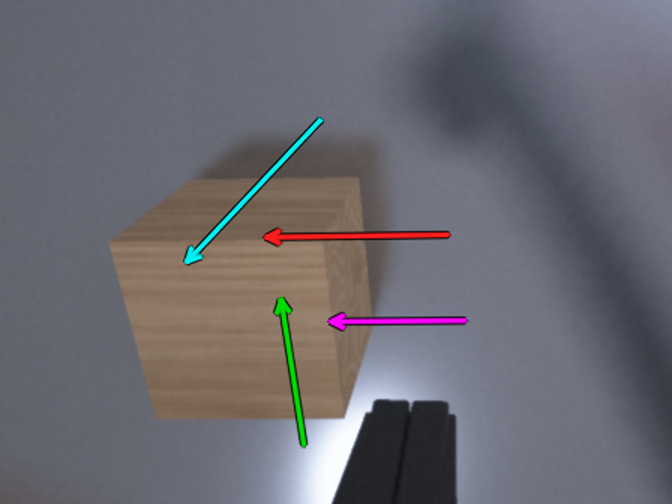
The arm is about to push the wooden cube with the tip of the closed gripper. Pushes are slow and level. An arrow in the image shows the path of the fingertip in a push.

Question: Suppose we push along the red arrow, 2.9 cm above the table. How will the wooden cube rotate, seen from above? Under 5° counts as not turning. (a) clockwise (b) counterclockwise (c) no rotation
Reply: b

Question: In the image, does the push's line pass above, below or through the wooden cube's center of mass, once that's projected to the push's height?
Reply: Above it

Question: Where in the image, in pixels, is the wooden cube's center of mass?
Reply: [262, 291]

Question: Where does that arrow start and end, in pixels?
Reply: From [447, 234] to [266, 237]
